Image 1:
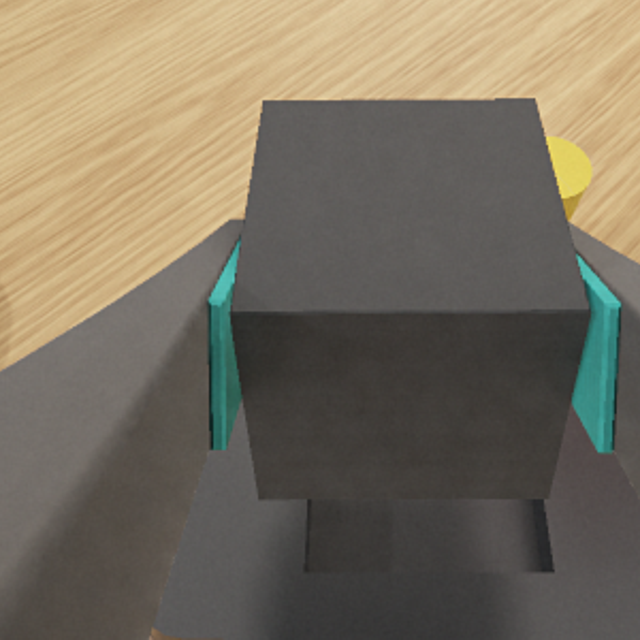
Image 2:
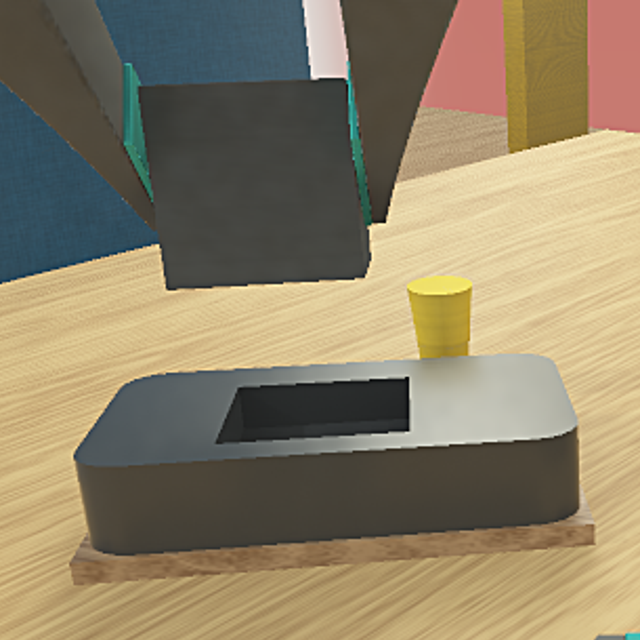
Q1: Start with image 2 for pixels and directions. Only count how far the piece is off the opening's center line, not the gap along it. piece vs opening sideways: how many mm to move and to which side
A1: 6 mm, right
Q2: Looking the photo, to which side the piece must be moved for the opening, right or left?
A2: Right
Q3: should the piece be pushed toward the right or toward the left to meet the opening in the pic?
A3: toward the right
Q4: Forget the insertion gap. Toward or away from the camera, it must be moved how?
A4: Away from the camera
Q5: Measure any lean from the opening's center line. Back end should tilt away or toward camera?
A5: toward
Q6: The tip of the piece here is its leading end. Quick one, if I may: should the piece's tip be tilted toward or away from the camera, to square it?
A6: Away
